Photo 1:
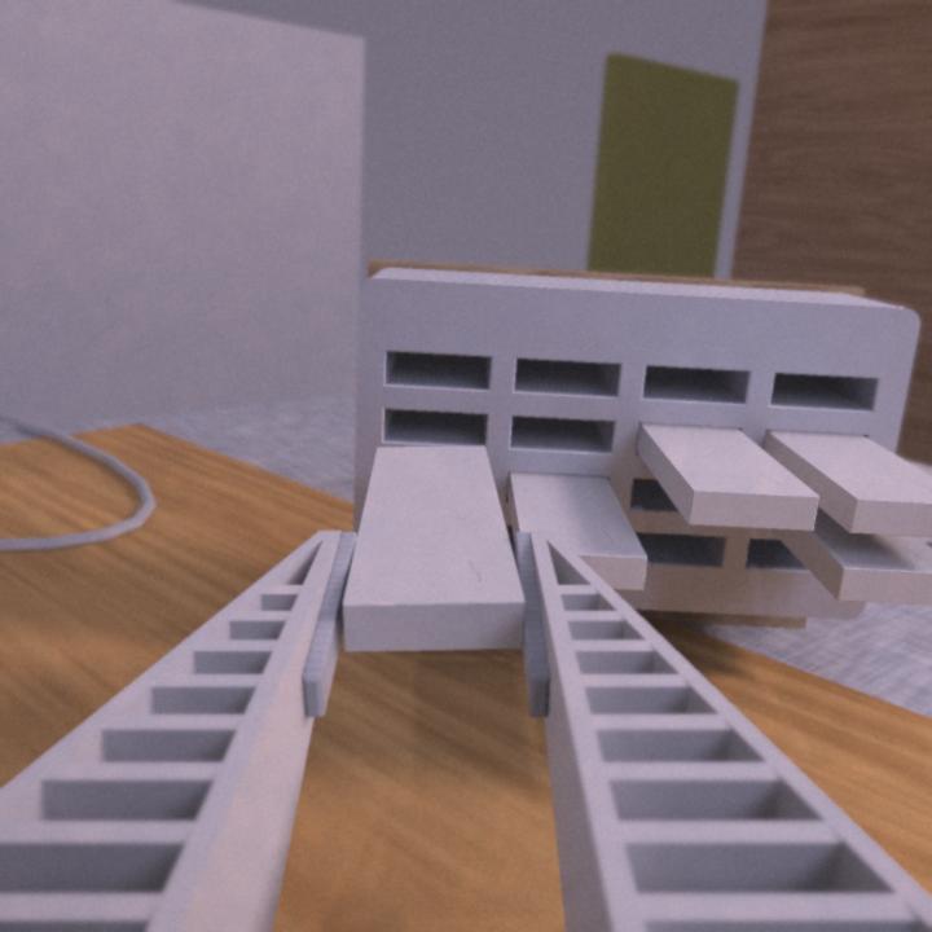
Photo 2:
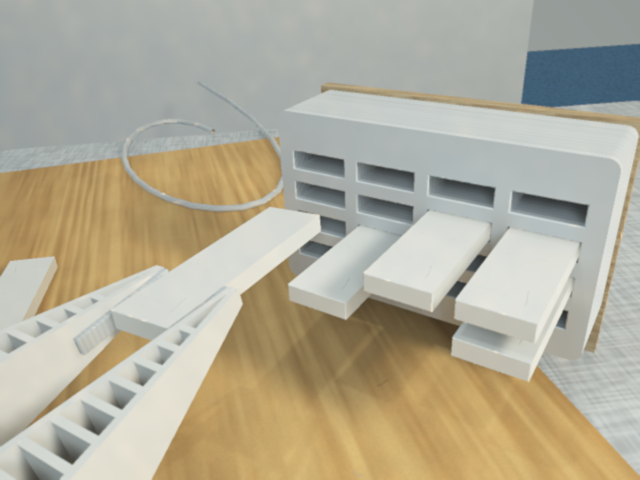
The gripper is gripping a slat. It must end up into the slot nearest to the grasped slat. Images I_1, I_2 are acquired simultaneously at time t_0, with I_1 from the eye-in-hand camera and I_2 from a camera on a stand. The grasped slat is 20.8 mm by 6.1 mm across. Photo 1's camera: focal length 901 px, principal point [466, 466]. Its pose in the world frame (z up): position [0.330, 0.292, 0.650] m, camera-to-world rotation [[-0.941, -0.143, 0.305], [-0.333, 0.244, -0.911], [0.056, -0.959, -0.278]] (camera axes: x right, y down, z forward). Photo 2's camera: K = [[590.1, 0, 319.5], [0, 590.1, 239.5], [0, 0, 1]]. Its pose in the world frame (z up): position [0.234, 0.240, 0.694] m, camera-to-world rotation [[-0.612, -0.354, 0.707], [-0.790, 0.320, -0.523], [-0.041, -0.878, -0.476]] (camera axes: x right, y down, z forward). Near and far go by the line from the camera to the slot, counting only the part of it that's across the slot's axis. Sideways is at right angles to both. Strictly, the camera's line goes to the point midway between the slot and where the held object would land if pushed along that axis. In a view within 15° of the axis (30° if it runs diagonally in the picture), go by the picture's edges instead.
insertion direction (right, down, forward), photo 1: [0.00, -0.28, 0.96]
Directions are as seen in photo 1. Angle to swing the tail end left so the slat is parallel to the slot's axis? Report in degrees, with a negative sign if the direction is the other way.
2.3
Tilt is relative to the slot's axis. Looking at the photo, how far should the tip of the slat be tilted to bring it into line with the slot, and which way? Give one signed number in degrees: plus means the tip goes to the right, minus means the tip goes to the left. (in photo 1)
2.3°
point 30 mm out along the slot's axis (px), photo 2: [271, 227]
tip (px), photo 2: [295, 218]
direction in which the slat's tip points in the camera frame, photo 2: [0.51, -0.41, 0.76]
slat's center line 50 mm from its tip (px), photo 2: [202, 284]
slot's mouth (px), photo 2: [319, 195]
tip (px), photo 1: [431, 461]
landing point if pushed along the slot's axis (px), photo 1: [434, 440]
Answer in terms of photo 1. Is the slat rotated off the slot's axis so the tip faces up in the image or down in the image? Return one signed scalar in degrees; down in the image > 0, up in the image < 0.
1.0
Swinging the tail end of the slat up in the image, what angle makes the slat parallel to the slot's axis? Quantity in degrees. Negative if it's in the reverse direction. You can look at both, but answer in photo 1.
-1.0
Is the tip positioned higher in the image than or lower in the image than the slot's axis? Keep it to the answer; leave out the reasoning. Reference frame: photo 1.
lower
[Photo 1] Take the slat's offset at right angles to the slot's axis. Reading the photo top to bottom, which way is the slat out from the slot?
Toward the bottom
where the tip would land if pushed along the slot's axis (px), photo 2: [319, 201]
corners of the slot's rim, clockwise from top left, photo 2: [295, 181], [344, 191], [344, 209], [296, 198]
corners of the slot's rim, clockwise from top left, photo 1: [384, 409], [487, 414], [485, 447], [383, 441]
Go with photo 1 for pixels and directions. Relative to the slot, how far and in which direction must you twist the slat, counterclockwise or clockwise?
Twist it 3.2° clockwise.
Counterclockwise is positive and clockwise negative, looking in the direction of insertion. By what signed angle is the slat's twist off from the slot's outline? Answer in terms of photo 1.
+3.2°
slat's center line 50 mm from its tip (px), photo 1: [433, 552]
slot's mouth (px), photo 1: [435, 428]
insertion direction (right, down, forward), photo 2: [0.54, -0.42, 0.73]
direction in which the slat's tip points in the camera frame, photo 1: [-0.04, -0.26, 0.96]
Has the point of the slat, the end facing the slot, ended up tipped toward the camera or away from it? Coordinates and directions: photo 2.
Away from it
